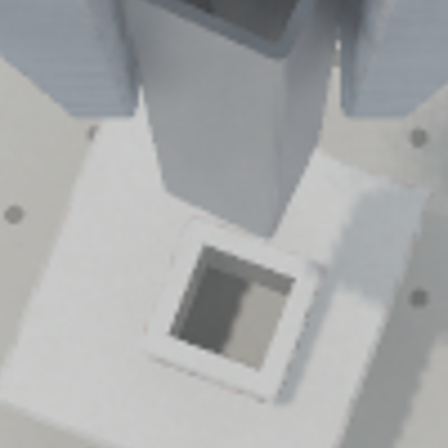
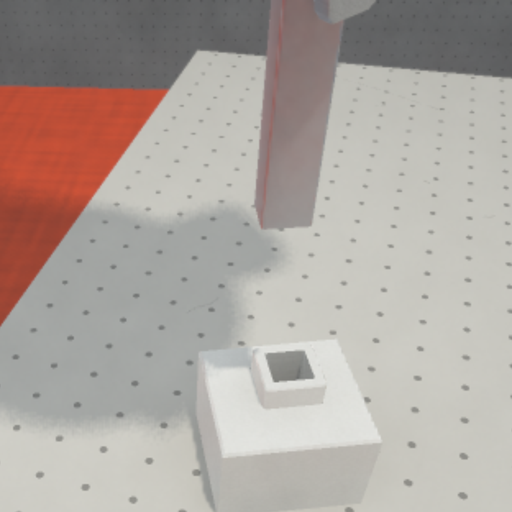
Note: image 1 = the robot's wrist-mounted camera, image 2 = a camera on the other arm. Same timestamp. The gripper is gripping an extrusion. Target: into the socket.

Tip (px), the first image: [241, 162]
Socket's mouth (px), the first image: [231, 307]
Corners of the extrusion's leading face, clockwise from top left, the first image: [213, 82], [322, 133], [271, 242], [160, 190]
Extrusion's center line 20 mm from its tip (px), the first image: [241, 110]
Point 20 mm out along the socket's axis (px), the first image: [230, 287]
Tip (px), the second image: [282, 213]
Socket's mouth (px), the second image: [289, 365]
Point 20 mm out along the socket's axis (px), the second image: [300, 303]
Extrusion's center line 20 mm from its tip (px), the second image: [294, 115]
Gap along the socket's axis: 45 mm
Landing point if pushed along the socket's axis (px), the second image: [260, 373]
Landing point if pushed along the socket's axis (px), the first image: [241, 233]
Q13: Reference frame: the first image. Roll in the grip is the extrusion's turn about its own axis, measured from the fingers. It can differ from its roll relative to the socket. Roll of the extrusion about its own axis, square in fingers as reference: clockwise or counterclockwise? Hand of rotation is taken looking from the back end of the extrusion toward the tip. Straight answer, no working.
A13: Clockwise
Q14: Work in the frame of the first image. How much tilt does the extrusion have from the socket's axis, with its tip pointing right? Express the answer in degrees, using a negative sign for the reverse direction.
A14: 0
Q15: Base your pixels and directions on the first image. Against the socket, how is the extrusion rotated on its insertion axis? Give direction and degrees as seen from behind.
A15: Clockwise 4°
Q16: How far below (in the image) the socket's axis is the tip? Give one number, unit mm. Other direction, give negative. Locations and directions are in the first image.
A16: -8
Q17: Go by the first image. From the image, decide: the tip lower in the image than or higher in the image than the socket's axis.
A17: Higher
